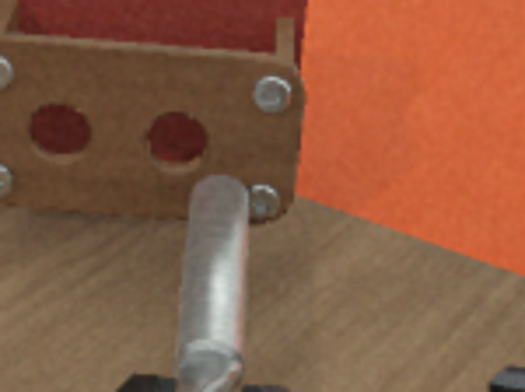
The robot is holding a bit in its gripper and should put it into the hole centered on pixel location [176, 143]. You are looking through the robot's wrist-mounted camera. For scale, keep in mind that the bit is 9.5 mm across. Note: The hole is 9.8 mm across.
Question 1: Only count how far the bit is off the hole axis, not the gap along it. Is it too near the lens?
No
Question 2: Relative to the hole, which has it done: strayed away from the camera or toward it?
away
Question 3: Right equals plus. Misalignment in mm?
8.0 mm
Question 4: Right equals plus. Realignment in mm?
-8.0 mm
